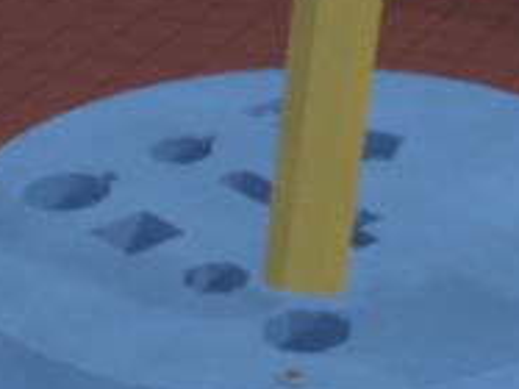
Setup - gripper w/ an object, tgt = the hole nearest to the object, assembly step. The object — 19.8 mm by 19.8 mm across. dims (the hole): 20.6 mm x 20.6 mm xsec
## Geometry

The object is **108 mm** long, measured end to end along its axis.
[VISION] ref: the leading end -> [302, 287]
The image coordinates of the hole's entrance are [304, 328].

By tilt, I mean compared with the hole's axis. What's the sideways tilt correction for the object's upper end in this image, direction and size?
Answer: Left, 7°

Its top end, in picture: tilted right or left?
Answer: right

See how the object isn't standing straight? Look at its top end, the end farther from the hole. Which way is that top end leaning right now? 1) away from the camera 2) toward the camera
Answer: 1

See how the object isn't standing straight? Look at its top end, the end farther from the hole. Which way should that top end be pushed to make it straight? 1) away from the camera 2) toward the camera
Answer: 2

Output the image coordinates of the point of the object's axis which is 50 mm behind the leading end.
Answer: [328, 73]

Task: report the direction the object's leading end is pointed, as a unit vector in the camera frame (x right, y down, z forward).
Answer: [-0.10, 0.96, 0.27]

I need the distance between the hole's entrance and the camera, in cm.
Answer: 39.2 cm

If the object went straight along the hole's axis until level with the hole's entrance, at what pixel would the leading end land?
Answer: [302, 326]

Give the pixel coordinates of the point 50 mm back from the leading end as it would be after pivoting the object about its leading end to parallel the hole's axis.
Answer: [302, 89]

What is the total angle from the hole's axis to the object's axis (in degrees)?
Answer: 22 degrees
